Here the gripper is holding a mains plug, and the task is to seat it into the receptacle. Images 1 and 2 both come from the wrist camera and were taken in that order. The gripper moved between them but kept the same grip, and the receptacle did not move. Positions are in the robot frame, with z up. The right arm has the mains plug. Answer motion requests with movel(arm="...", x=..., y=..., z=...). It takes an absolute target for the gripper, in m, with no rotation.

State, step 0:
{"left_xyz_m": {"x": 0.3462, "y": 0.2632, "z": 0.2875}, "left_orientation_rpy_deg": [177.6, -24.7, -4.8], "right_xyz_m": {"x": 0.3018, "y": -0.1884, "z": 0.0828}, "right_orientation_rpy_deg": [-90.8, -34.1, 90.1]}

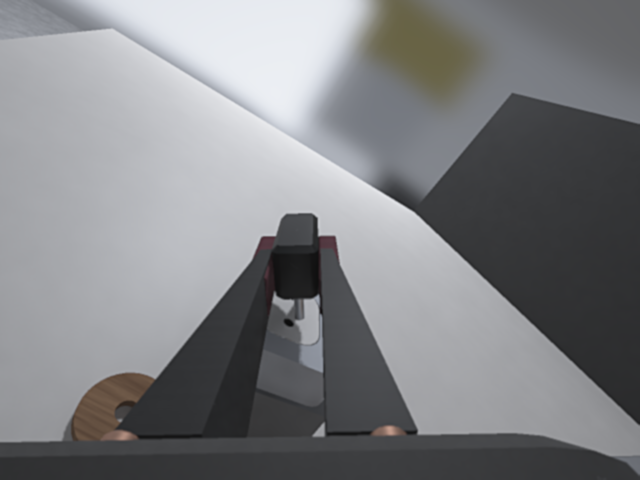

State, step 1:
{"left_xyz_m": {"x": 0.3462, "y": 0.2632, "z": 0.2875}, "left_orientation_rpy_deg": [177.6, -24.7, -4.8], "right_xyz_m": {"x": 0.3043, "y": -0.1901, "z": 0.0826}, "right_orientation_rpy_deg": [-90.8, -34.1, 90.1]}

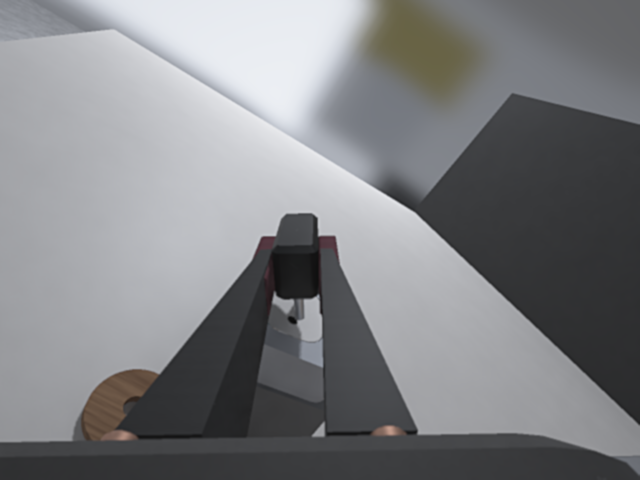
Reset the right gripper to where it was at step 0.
movel(arm="right", x=0.3018, y=-0.1884, z=0.0828)
